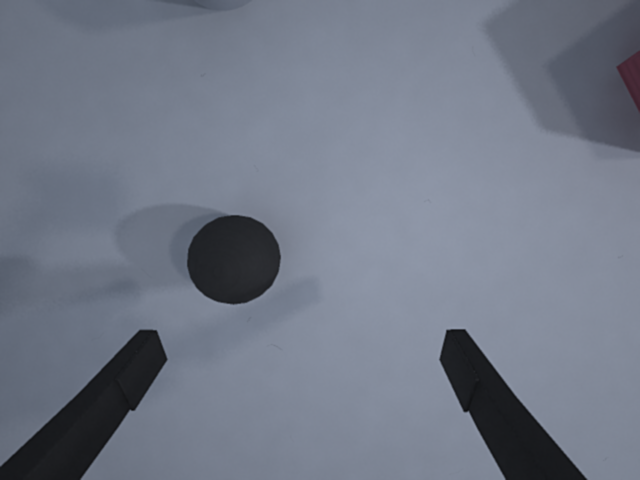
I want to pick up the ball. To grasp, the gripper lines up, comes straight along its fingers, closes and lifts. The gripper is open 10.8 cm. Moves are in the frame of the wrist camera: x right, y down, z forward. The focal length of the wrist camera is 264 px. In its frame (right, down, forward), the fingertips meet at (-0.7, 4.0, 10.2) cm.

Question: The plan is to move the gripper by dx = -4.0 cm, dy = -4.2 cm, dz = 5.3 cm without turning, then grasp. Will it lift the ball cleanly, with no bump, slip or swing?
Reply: Yes
